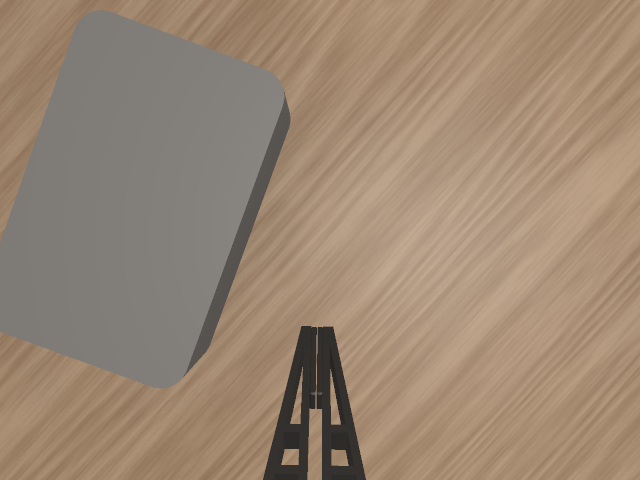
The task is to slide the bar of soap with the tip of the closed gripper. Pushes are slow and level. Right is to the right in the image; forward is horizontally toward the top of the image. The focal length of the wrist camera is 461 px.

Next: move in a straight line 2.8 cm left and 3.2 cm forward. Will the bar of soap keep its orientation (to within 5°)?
No
